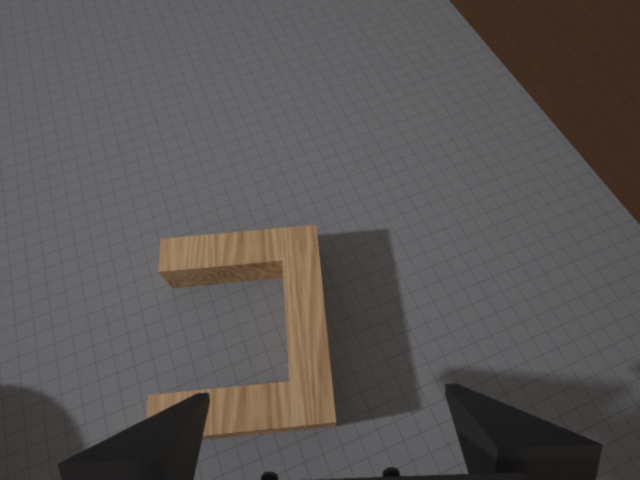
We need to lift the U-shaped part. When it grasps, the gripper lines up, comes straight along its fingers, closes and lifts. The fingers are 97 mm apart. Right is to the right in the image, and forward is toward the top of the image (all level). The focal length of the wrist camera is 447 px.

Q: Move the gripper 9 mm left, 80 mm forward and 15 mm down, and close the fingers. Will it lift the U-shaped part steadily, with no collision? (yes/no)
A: no
